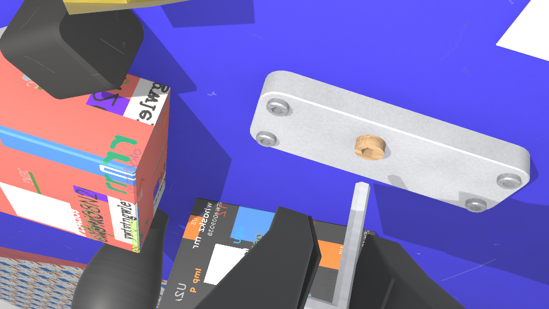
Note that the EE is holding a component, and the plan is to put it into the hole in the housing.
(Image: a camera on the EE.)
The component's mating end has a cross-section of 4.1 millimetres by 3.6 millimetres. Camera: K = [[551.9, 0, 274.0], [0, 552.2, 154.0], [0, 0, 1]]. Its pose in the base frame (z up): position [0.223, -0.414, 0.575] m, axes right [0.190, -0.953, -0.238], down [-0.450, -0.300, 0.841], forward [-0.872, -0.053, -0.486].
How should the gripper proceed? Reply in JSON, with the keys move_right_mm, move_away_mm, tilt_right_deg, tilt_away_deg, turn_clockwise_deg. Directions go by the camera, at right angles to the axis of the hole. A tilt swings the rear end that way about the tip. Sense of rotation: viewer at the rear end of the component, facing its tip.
{"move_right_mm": 0.0, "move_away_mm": 0.0, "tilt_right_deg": 0, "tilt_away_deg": 0, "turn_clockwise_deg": 0}
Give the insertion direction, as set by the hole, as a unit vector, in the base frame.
[0.00, 0.00, -1.00]
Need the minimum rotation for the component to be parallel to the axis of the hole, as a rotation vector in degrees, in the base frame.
[0, 0, 0]
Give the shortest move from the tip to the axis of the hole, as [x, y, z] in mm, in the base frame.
[0.0, 0.0, 0.0]
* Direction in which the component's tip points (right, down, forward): [0.24, -0.84, 0.48]
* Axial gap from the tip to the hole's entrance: 1.02 cm
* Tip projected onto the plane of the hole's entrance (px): [369, 152]
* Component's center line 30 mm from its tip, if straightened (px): [343, 293]
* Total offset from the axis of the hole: 0.00 cm
